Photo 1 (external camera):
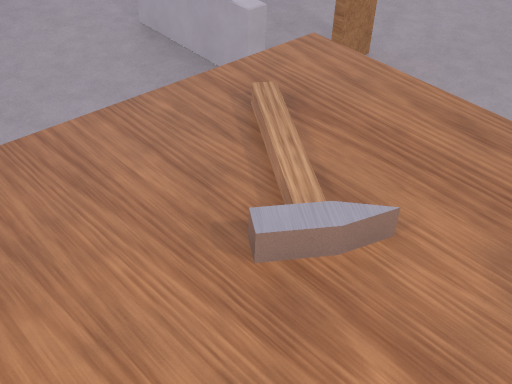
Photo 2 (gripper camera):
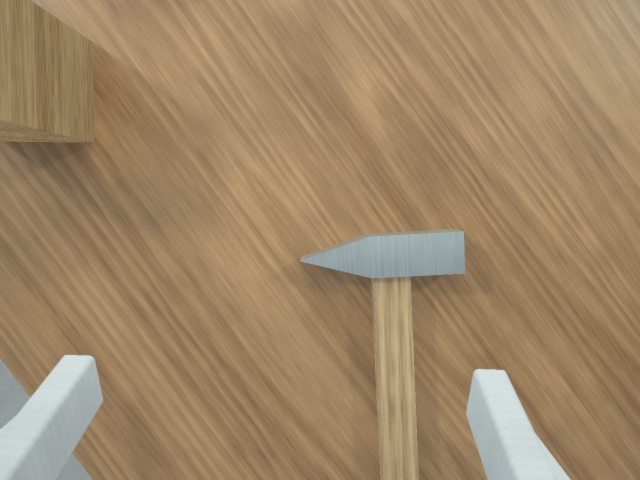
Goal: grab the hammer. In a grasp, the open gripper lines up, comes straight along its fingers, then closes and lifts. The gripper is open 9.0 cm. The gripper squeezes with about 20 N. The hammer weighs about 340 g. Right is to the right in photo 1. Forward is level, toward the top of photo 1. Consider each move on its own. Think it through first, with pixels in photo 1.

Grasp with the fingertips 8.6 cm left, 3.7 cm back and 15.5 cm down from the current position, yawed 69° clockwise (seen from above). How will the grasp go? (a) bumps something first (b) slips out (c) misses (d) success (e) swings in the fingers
Open fingertips: (214, 189) and (284, 287)
Their height above the table: 2.2 cm
Way in: clear.
The fingers overlap it by 0.3 cm from their tips.
They meet a corner or a slope.
That's too steep for friction to hold.
Answer: b

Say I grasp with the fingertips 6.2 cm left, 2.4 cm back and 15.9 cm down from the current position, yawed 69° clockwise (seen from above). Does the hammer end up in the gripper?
Open fingertips: (252, 182) and (326, 274)
Their height above the table: 1.8 cm
Way in: clear.
The fingers overlap it by 0.8 cm from their tips.
Width at the pads: 2.8 cm
Once gripped, the pads press on it about 5° from head-on.
Weight: about 340 g
Center of mass: (307, 219)
The pads can hold that.
Answer: Yes.

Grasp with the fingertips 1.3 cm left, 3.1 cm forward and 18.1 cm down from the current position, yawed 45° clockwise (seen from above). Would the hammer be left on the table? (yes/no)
Open fingertips: (300, 173) and (412, 228)
Their height above the table: -0.4 cm
Way in: a finger hits the hammer at (300, 140).
Answer: yes

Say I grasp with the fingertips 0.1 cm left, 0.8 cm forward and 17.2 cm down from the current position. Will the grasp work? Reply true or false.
Open fingertips: (308, 212) and (444, 208)
Their height above the table: 0.5 cm
Way in: a finger hits the hammer at (297, 186).
Answer: false

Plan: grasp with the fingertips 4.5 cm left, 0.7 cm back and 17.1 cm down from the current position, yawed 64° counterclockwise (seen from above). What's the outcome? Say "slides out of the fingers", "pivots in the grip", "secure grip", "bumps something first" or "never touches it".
Open fingertips: (289, 269) and (331, 182)
Their height above the table: 0.6 cm
Way in: clear.
The fingers overlap it by 2.0 cm from their tips.
Width at the pads: 6.0 cm
Once gripped, the pads press on it about 25° from head-on.
Weight: about 340 g
Center of mass: (307, 219)
That's more twist than the pads can resist.
Answer: pivots in the grip
